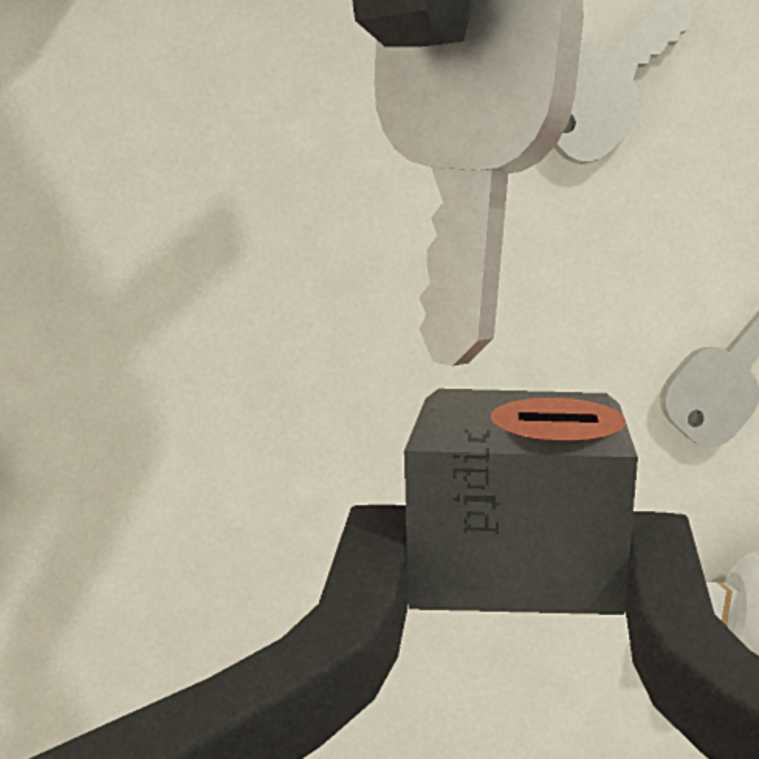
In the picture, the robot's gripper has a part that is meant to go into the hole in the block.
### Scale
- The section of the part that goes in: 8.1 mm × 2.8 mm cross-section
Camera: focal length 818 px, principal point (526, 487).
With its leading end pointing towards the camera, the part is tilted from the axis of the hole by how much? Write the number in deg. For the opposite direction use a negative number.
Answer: 5

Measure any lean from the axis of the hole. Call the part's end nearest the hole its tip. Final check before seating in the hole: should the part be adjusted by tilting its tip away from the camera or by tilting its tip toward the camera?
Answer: It should be adjusted by tilting its tip 5° away from the camera.

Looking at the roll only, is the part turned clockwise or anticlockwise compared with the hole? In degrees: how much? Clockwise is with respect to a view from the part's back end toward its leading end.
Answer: Clockwise, 32°

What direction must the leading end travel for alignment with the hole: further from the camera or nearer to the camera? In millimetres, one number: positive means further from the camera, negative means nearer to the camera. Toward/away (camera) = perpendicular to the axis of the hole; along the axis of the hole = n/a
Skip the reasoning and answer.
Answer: 1

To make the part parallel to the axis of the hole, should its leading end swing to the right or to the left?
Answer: Right

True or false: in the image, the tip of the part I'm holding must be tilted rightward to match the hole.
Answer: True

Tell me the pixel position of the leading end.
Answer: (450, 362)

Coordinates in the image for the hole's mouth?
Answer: (558, 417)

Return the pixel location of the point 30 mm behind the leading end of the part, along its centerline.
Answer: (474, 28)

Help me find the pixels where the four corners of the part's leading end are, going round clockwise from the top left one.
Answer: (432, 361), (449, 359), (468, 363), (451, 366)

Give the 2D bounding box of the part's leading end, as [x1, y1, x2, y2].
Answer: [432, 359, 468, 366]

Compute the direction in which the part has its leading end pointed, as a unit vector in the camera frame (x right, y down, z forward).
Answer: [-0.10, 0.95, 0.31]

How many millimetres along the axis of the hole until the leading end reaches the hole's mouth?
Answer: 6 mm

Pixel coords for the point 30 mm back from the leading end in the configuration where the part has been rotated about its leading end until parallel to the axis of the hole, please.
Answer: (447, 21)

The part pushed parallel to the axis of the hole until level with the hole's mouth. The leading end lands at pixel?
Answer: (451, 417)

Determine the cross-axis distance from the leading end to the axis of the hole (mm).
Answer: 11 mm
